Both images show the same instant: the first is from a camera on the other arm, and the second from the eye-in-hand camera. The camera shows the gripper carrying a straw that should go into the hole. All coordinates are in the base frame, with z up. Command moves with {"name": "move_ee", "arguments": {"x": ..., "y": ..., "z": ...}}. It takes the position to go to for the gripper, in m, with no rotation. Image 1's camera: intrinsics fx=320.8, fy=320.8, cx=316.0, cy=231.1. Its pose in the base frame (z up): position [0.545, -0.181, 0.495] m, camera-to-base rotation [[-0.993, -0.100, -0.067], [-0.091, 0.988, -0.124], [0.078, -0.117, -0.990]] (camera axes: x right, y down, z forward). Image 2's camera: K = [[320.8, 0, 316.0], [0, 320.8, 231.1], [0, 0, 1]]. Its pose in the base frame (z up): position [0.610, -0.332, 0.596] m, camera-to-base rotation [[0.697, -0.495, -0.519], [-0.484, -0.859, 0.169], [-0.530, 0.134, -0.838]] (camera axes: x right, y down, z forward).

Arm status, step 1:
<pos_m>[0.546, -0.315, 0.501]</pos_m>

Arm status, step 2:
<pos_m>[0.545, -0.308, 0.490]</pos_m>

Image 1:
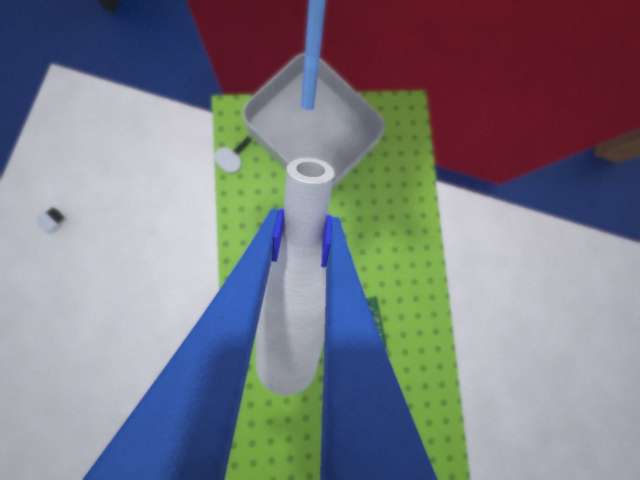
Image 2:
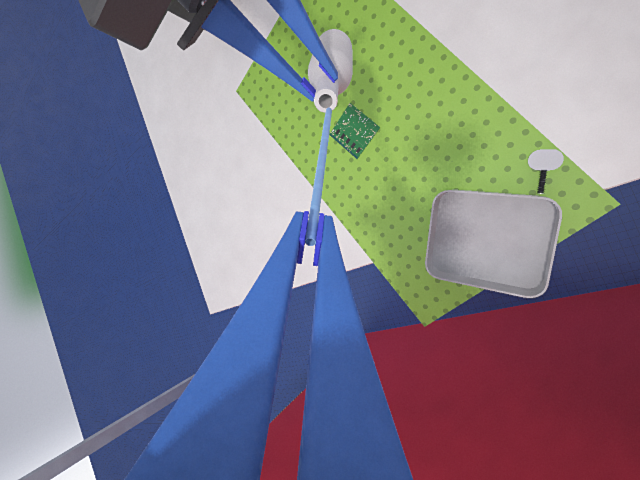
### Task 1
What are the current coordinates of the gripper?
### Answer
[0.545, -0.308, 0.490]

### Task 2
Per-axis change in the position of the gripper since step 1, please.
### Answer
[-0.001, 0.007, -0.011]

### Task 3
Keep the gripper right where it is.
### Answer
{"name": "move_ee", "arguments": {"x": 0.545, "y": -0.308, "z": 0.490}}

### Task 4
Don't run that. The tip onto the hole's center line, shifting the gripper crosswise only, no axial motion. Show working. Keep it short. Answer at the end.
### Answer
Now at [0.545, -0.308, 0.490]
Move by [-0.003, 0.001, 0.001]
x: 0.545 - 0.003 = 0.542
y: -0.308 + 0.001 = -0.307
z: 0.490 + 0.001 = 0.491
Answer: {"name": "move_ee", "arguments": {"x": 0.542, "y": -0.307, "z": 0.491}}
